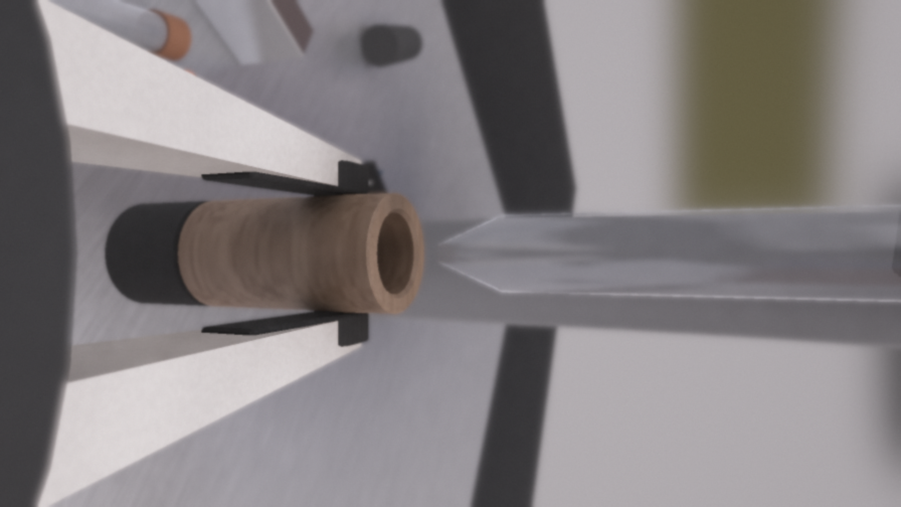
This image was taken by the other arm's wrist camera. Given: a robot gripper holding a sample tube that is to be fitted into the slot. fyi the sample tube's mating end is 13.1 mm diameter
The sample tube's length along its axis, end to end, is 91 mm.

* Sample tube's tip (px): [439, 253]
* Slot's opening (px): [399, 253]
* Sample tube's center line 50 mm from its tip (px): [754, 253]
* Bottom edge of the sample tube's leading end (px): [439, 262]
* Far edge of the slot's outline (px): [417, 253]
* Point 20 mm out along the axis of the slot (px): [504, 253]
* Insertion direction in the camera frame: [-0.92, 0.00, 0.39]
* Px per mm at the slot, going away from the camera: 2.6
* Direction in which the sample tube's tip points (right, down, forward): [-0.92, 0.00, 0.39]
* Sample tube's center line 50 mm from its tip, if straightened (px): [754, 253]
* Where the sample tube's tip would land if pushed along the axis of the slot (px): [399, 253]
